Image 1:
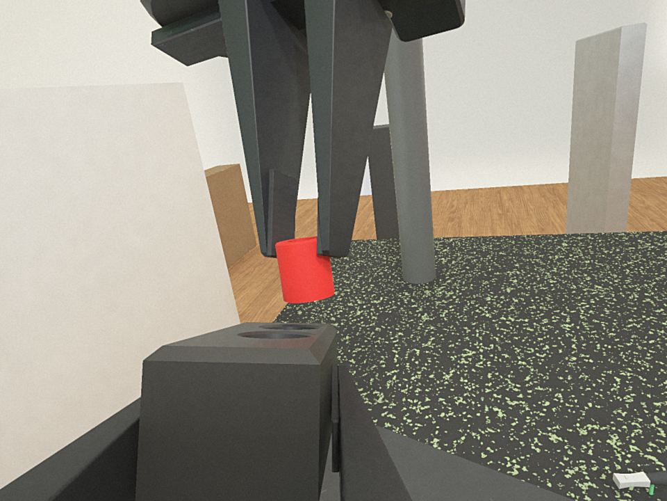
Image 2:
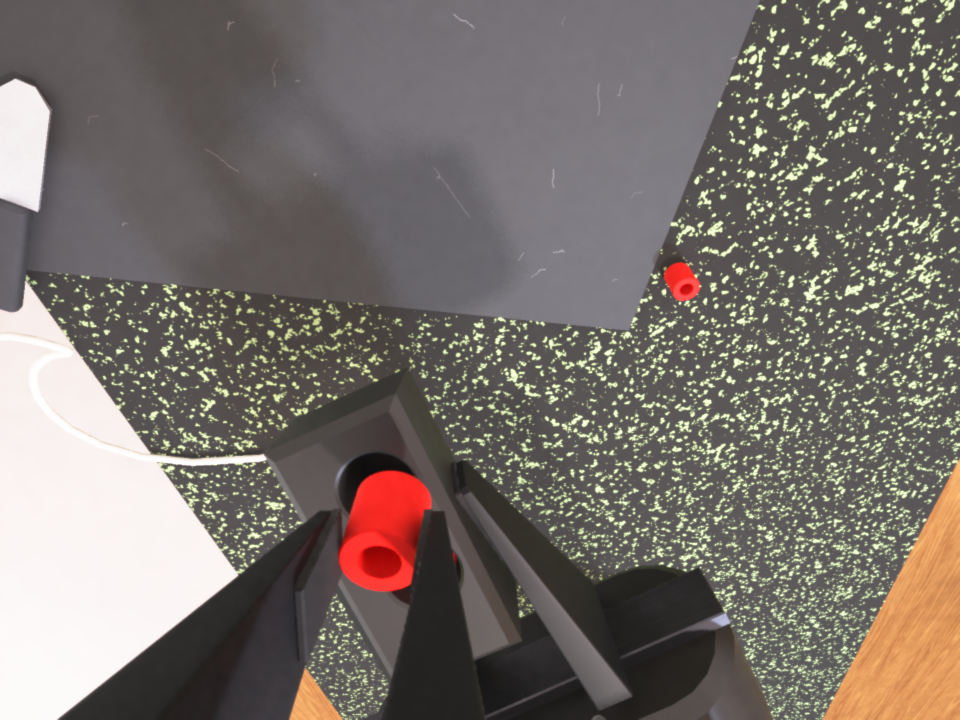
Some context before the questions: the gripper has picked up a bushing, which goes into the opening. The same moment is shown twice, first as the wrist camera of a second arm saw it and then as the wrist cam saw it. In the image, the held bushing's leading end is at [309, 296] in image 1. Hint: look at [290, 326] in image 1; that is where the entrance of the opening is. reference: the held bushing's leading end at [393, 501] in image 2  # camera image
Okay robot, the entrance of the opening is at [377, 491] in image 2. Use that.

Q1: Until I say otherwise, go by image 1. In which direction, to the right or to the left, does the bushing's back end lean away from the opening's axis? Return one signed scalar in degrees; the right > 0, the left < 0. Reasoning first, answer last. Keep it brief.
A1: Leading end at [309, 296]
10 mm back along its center line: [304, 263]
If it were straight, that would be at [309, 262]
The difference has a component of 5.4 px to the left
At about 3.35 px/mm, that's 5.4 / 3.35 = 1.6 mm
Its back end leans asin(1.6 / 10) = 9° that way, so its leading end points to the right
Final answer: -9
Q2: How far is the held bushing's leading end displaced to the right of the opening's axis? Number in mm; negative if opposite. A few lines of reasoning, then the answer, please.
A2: Leading end at [309, 296], opening at [290, 326]
Gap along the axis ≈ 9.2 mm
Pushed straight in, it lands at [308, 327]
Its miss has a component of 17.7 px to the right
Scale that way ≈ 3.36 px/mm
Offset = 17.7 / 3.36 = 5.3 mm
Final answer: +5.3
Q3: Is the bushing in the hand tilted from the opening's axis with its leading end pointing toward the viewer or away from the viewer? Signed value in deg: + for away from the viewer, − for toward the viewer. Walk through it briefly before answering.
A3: If it were straight, the bushing would be seen about 89° from end-on
It's seen about 78° from end-on
Its back end leans 89 - 78 = 11° toward the viewer, so its leading end points away from the viewer
Final answer: +11
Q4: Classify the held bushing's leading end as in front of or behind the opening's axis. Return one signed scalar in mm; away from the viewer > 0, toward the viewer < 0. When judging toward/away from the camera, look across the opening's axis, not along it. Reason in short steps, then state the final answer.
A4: Image 1: leading end at [309, 296], opening at [290, 326]
Image 2: leading end at [393, 501], opening at [377, 491]
Let g be the gap along the axis, d the offset away from image 1's camera, and s the offset to the right in image 1
s ≈ 5.3 mm
In image 1 it looks 9.1 mm out along the axis: 1.0 g + 0.08 d = 9.1
In image 2 it looks 3.8 mm across the axis (right is positive): -0.8 d + 0.6 s = 3.8
Solving: g = 9.2 mm, d = -0.8 mm
Final answer: -0.8
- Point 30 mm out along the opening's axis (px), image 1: [293, 227]
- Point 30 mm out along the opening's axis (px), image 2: [350, 564]
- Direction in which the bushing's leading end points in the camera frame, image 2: [0.03, -0.46, 0.89]
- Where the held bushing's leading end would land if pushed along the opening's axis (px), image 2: [399, 482]
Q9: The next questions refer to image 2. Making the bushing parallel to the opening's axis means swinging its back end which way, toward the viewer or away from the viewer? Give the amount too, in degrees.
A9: 14° toward
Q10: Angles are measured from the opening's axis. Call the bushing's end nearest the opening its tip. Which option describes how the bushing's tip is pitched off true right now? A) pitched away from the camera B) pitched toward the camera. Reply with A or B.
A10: B
